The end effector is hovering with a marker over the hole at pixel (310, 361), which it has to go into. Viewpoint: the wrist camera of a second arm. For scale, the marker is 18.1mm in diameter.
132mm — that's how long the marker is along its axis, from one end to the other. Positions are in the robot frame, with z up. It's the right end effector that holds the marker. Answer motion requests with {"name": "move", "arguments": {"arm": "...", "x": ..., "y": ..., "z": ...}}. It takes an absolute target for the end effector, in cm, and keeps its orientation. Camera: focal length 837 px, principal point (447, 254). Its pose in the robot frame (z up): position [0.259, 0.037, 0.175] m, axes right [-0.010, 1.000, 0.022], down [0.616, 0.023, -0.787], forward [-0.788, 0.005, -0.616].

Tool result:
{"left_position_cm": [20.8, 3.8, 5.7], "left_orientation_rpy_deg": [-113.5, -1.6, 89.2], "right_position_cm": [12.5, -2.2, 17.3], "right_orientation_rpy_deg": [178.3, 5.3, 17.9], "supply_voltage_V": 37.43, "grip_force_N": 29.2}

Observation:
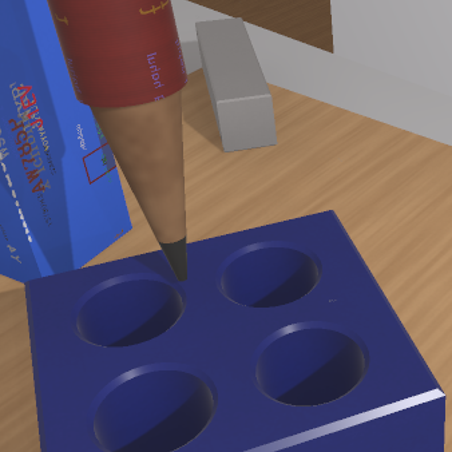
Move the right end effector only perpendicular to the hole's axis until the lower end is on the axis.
{"name": "move", "arguments": {"arm": "right", "x": 14.4, "y": 0.5, "z": 17.3}}
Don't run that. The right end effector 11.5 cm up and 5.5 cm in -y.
{"name": "move", "arguments": {"arm": "right", "x": 12.5, "y": -7.7, "z": 28.8}}
